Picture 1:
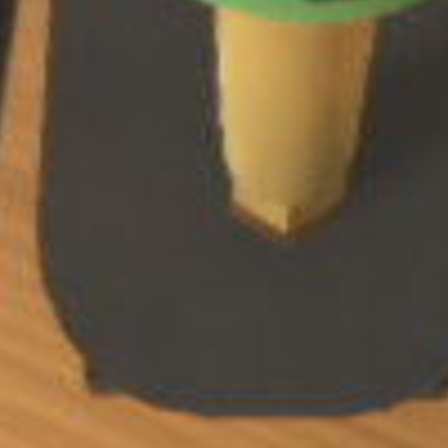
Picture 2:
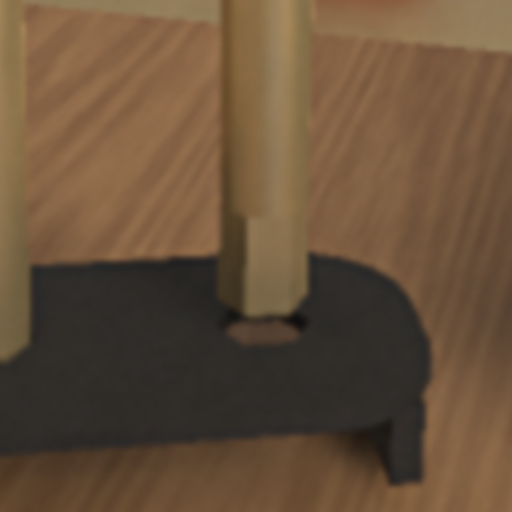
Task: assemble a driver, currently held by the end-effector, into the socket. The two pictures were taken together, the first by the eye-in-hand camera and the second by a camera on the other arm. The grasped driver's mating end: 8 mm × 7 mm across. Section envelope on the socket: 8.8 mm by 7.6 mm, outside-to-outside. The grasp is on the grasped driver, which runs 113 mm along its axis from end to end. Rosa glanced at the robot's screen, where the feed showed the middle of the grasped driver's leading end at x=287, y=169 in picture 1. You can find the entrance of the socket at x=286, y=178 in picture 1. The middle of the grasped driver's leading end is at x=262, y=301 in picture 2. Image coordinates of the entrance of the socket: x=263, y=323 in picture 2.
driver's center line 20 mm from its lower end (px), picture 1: x=291, y=100
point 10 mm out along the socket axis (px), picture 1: x=288, y=147
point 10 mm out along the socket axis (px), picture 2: x=265, y=222
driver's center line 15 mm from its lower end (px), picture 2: x=264, y=147
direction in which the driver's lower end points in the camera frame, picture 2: [-0.02, 0.96, 0.29]
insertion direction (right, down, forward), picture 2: [-0.02, 0.96, 0.29]
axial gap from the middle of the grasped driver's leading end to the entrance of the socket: 2 mm
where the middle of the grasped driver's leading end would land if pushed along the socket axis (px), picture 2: x=262, y=323
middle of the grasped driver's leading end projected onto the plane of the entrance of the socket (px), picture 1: x=286, y=176
